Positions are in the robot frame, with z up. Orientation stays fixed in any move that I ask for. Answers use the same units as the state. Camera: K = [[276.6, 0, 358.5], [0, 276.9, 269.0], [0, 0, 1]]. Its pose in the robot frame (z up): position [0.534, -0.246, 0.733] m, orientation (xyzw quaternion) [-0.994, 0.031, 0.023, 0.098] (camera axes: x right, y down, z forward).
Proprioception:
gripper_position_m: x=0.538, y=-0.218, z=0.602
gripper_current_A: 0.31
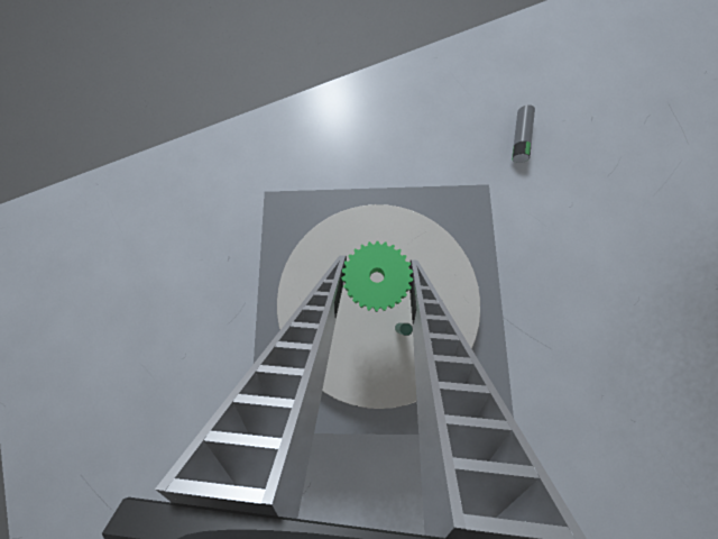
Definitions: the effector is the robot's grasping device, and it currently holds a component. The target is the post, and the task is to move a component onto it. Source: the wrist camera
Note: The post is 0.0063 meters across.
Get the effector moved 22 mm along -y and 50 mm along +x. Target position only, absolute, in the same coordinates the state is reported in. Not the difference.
x=0.588, y=-0.240, z=0.602

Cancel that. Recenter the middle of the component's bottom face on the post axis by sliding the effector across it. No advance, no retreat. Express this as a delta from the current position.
x=0.013, y=-0.024, z=0.000
